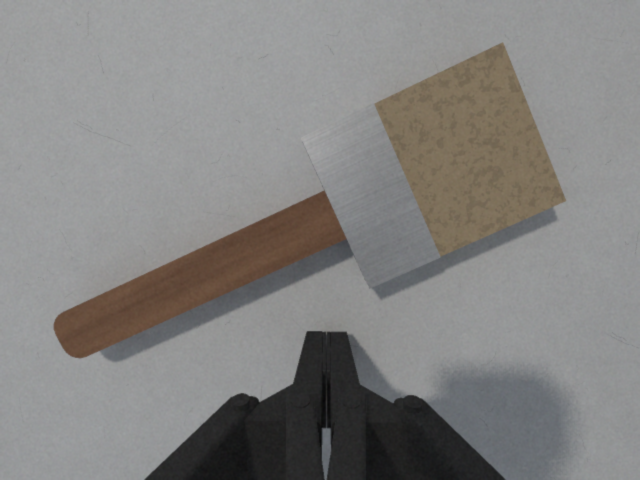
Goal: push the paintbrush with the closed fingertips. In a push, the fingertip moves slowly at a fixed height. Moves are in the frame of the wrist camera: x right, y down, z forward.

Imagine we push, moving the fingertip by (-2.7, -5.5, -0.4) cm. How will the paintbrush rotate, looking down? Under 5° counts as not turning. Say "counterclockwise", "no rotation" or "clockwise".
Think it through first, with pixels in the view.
The push goes from (326, 356) to (252, 210).
In the view, it goes mostly up.
The center of mass is at (342, 211).
The push's line passes left of the center of mass.
Pushing up, left of the center of mass, turns it clockwise.
Answer: clockwise

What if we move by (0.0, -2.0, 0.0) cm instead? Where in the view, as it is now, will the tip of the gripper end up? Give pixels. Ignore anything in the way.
(326, 303)

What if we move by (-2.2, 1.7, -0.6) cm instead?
(266, 410)

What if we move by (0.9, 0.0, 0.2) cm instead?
(351, 354)
